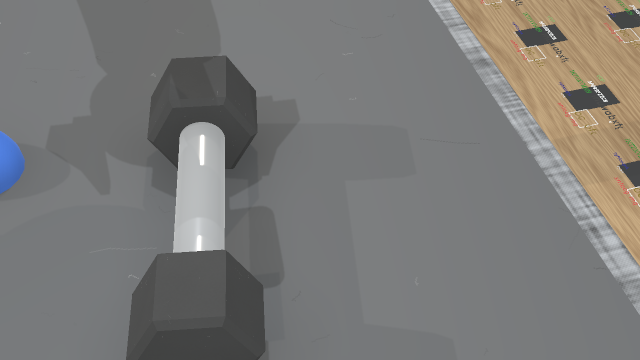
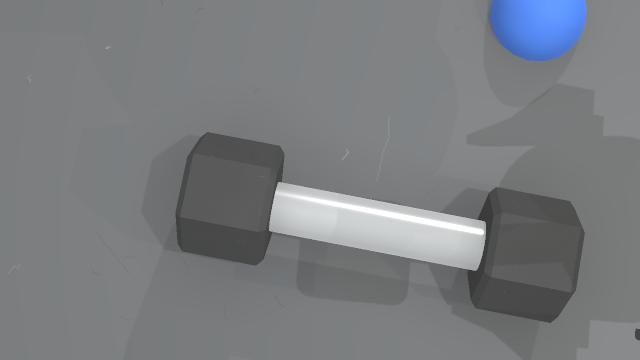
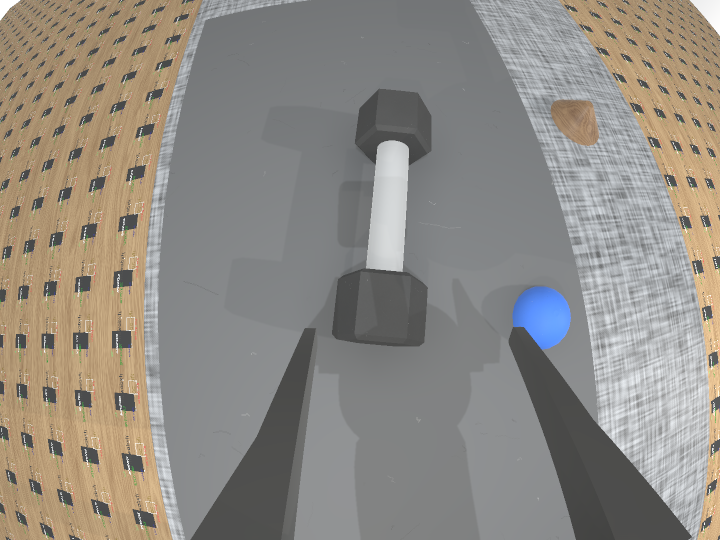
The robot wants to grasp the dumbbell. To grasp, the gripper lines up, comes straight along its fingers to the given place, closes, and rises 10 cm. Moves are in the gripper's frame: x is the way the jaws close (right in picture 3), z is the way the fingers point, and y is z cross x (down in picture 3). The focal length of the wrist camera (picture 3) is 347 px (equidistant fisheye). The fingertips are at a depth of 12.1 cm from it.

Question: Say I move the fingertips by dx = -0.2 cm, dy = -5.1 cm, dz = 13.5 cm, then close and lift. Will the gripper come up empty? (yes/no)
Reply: yes

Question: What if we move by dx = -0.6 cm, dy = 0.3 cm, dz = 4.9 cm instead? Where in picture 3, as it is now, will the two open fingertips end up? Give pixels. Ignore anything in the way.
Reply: [316, 271] and [464, 272]

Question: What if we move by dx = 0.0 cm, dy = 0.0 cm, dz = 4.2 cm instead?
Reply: [327, 274] and [480, 275]

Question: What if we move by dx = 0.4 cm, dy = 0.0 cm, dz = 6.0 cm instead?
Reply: [339, 256] and [479, 258]

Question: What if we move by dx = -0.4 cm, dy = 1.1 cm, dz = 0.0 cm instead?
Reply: [309, 357] and [494, 355]
